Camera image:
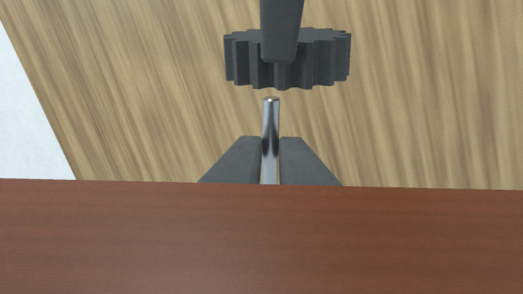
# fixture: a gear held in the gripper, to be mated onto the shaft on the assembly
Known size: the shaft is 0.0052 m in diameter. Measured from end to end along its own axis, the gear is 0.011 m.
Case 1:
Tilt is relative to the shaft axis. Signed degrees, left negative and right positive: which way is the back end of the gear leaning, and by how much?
-2°
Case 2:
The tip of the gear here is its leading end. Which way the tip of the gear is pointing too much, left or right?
It points too much to the right.
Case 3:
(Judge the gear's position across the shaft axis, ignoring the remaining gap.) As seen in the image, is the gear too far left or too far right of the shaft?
Too far right
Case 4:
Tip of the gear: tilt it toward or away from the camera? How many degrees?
Toward, 3°
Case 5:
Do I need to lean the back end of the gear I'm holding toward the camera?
No.
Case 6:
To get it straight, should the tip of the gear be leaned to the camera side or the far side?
Lean it 3° to the camera side.
